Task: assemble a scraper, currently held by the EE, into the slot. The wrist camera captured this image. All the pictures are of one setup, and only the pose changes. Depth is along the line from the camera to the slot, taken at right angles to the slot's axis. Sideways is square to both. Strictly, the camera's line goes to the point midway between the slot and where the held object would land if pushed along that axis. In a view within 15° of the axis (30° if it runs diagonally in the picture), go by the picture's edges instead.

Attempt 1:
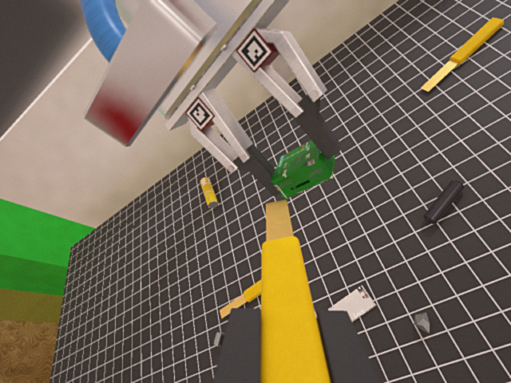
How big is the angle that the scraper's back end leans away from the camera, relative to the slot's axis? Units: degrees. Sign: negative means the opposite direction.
-18
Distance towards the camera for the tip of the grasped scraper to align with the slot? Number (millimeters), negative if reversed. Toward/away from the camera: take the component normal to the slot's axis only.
9.8
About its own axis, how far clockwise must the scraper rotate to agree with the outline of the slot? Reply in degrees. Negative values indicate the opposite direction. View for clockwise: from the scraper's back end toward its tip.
-23
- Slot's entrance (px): [300, 185]
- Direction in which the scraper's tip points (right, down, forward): [0.02, -0.35, 0.94]
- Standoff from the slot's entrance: 12.2 mm

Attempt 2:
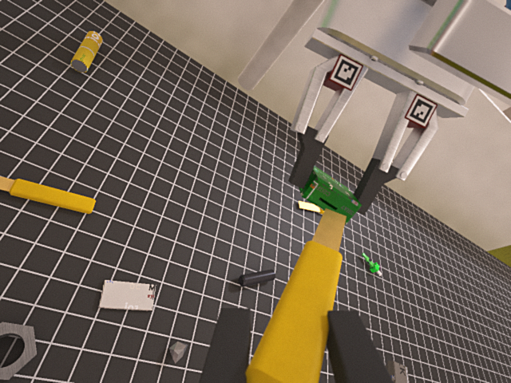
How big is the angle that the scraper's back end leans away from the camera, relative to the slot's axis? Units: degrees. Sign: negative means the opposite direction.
-12
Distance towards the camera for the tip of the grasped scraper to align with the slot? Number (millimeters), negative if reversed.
2.5
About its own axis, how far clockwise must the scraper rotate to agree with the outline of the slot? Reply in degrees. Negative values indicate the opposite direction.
18
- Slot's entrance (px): [328, 203]
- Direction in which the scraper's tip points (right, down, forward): [0.35, -0.28, 0.89]
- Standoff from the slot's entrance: 11.1 mm

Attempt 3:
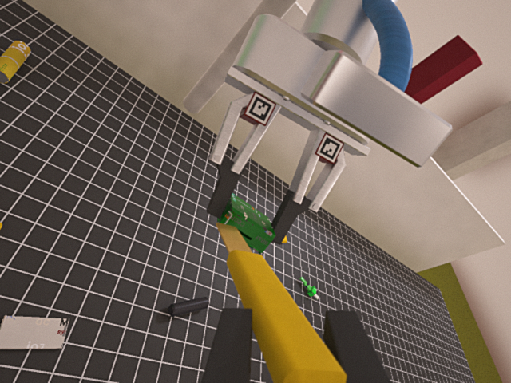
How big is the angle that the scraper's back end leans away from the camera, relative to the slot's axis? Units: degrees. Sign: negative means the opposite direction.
-4
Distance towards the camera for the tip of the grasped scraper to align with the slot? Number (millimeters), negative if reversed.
-9.7
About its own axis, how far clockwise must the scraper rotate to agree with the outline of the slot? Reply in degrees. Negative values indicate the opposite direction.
18
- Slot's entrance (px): [242, 234]
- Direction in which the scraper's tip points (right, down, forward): [-0.27, -0.20, 0.94]
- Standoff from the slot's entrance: 3.6 mm

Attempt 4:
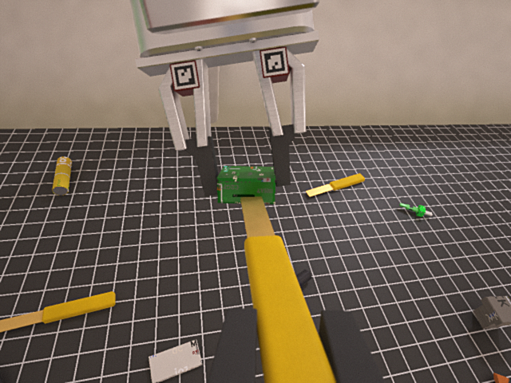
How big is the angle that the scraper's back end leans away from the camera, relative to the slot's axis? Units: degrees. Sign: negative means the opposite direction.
3
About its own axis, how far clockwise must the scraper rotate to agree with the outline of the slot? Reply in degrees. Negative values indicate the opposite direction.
0
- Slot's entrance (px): [243, 195]
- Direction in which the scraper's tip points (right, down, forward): [-0.13, -0.38, 0.92]
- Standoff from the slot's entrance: 1.2 mm

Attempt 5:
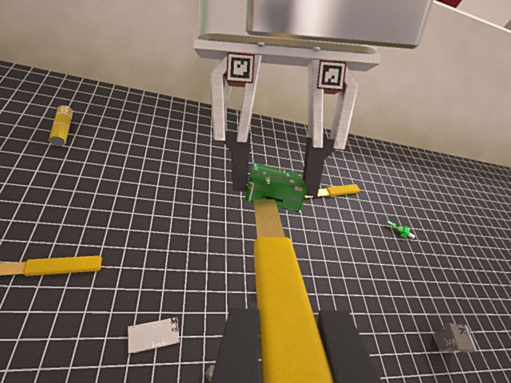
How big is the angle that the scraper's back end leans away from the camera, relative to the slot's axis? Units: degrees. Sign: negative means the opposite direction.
1
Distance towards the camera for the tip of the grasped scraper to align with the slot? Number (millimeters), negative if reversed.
-0.4
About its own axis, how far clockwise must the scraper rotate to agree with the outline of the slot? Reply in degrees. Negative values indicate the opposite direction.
12
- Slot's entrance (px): [272, 198]
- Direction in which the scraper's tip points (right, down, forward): [-0.05, -0.36, 0.93]
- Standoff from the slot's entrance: 2.3 mm

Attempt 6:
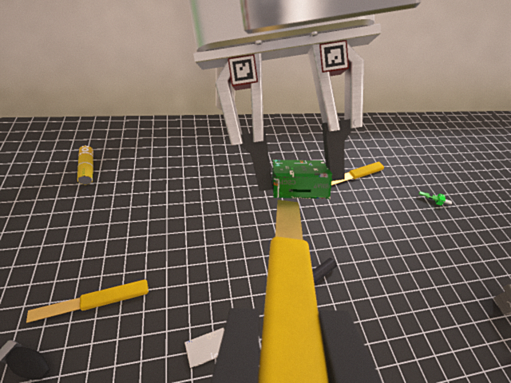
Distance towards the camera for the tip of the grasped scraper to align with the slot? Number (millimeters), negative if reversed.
3.4
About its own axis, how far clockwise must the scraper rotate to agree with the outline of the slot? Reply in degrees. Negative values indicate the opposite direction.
-5
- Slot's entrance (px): [299, 190]
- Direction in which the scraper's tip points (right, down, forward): [0.08, -0.35, 0.93]
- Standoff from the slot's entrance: 4.2 mm

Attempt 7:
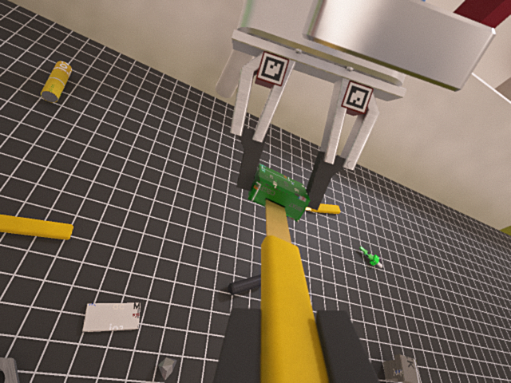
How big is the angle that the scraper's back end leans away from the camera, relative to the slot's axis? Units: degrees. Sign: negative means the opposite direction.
0
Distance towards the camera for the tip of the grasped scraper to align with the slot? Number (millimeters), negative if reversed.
0.1
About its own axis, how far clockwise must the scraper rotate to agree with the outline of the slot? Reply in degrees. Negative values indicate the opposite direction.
0
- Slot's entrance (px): [275, 203]
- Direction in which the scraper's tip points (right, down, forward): [0.01, -0.33, 0.94]
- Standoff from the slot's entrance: 1.1 mm
